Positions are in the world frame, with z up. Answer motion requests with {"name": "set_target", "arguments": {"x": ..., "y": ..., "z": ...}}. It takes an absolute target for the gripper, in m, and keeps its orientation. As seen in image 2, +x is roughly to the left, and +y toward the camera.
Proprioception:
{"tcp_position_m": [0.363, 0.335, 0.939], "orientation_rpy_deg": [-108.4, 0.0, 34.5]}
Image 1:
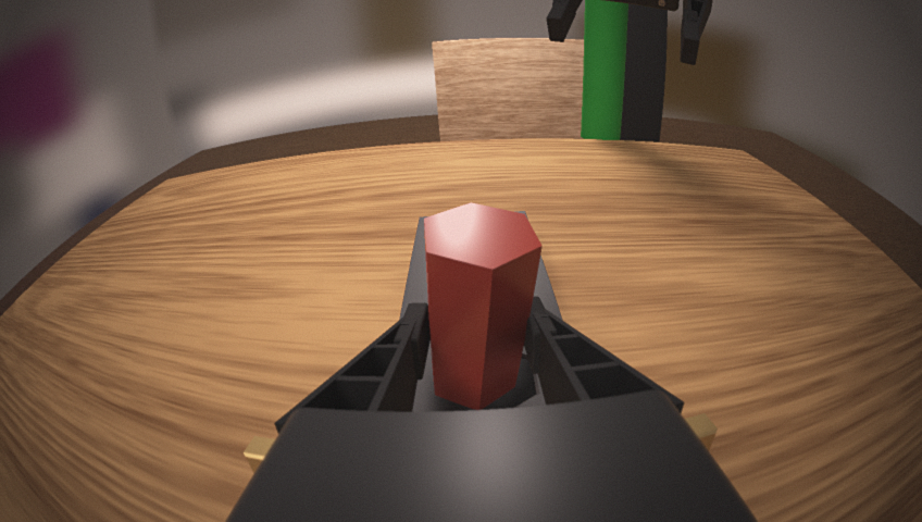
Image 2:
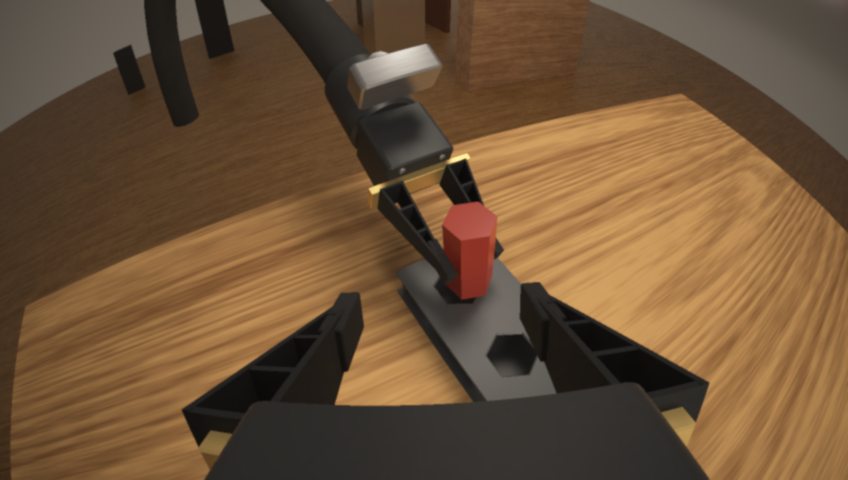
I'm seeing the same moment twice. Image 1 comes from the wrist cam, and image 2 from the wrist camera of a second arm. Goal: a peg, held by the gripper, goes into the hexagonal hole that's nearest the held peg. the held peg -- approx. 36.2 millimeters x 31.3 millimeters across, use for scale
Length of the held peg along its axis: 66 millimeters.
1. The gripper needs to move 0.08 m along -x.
{"name": "set_target", "arguments": {"x": 0.283, "y": 0.335, "z": 0.939}}
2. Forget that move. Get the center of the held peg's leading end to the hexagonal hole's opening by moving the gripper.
{"name": "set_target", "arguments": {"x": 0.371, "y": 0.339, "z": 0.937}}
